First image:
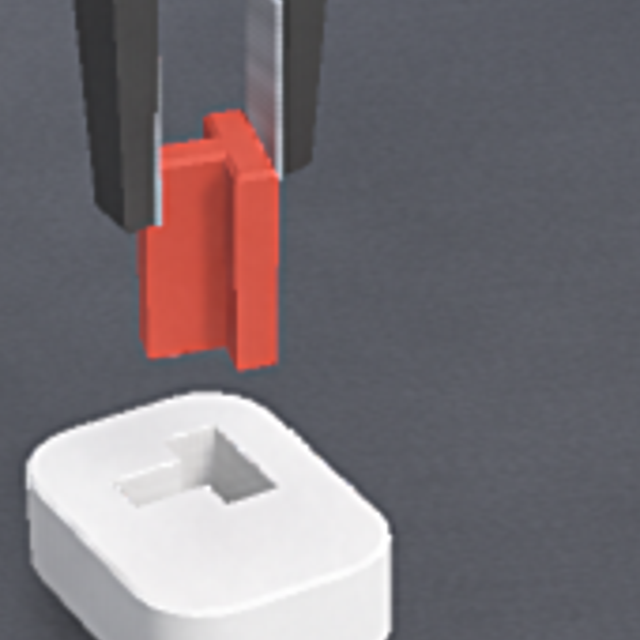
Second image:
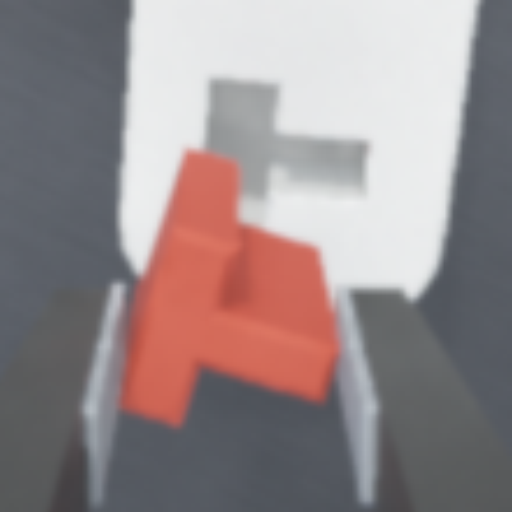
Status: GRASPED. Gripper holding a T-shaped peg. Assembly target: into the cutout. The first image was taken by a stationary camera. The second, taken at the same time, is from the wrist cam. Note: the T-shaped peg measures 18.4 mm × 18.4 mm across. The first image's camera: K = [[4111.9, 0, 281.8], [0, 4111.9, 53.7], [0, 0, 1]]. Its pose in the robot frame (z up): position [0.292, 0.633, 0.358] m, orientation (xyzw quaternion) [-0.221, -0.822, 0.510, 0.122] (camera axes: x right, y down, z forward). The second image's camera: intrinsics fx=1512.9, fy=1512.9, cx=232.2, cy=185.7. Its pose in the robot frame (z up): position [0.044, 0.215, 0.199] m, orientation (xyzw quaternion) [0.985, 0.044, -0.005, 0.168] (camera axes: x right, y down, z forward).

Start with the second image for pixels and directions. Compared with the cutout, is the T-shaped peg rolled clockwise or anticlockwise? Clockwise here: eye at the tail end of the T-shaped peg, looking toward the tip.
Clockwise

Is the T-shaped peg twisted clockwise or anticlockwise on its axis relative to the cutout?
Clockwise

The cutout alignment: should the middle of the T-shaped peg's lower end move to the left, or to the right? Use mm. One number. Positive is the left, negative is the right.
-6

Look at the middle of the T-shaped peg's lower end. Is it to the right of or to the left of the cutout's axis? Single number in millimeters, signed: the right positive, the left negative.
-6

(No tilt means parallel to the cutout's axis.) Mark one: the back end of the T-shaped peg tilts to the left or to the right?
right

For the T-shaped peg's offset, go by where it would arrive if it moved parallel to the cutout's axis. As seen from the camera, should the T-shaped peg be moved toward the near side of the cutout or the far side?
near

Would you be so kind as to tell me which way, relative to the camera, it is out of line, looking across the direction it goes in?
Away from the camera

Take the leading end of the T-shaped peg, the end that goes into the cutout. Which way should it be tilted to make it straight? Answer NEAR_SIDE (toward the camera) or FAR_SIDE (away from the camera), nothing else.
NEAR_SIDE

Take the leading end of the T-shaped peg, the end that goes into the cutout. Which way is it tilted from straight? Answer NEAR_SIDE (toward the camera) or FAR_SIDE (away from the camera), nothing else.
FAR_SIDE
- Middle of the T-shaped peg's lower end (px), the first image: (202, 342)
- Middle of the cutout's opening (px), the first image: (185, 474)
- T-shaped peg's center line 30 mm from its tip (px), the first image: (201, 179)
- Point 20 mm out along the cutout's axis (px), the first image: (180, 362)
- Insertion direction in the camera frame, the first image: [0.03, 0.89, 0.45]
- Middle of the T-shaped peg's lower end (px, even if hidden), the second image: (236, 242)
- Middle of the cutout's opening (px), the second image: (284, 165)
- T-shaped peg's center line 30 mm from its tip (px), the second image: (238, 329)
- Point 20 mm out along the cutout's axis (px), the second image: (285, 220)
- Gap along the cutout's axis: 20 mm
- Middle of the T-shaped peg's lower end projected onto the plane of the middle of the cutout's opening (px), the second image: (239, 184)
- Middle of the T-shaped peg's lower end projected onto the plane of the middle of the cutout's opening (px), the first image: (207, 455)
